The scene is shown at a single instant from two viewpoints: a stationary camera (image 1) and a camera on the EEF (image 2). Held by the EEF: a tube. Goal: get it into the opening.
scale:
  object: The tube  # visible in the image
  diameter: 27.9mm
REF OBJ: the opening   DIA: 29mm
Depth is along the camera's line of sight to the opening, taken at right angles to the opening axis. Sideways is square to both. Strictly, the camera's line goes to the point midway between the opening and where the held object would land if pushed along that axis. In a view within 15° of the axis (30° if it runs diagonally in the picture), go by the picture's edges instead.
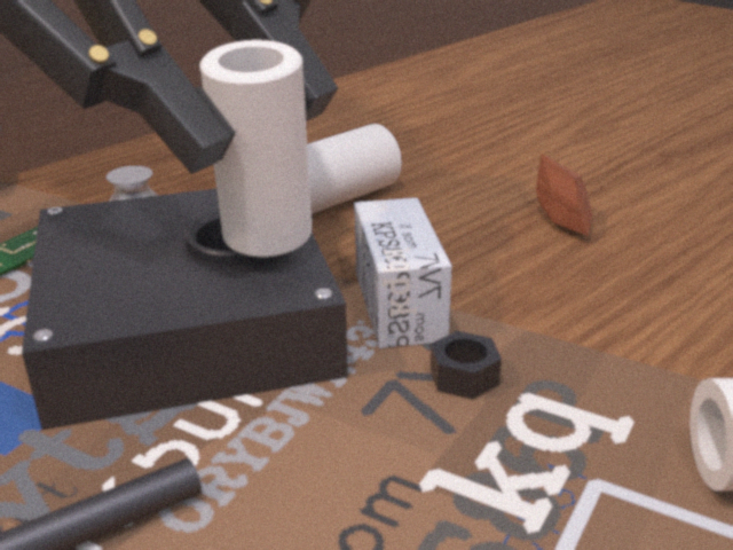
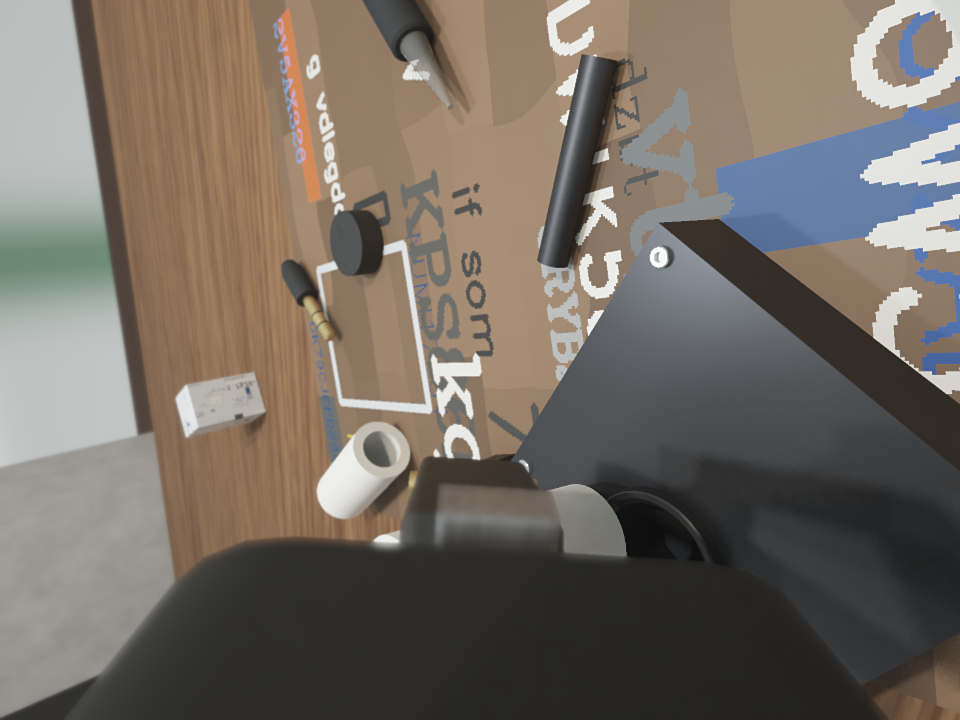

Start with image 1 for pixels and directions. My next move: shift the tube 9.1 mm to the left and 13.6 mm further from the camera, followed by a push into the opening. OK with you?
Not yet. Swing the tube's rear end 7 deg further from the camera, pivoting on its tip. Then make that move, and guide it straight in.

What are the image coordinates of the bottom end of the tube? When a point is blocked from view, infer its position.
(267, 230)

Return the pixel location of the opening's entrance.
(239, 228)

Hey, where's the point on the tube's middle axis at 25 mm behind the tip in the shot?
(260, 160)

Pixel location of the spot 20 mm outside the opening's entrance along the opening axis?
(233, 172)

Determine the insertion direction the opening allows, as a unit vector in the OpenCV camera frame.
[0.01, 0.86, 0.51]

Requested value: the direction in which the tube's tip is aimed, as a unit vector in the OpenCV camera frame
[0.01, 0.79, 0.61]

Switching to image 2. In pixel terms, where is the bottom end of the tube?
(584, 537)

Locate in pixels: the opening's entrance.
(648, 561)

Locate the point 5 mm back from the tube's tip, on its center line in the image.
(571, 541)

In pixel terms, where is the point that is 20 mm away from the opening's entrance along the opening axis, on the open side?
(598, 595)

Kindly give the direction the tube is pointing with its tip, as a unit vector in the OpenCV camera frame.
[0.80, -0.07, 0.59]

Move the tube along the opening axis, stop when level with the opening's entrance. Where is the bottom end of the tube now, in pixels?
(597, 530)

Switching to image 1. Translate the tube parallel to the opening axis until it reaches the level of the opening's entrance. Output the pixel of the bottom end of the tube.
(268, 244)

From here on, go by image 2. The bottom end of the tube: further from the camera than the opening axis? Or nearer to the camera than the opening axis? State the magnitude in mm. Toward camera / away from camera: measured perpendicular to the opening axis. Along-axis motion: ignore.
Further, 10.0 mm

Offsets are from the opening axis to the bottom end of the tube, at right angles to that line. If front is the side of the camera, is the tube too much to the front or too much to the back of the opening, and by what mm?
Too much to the back, 10.0 mm.
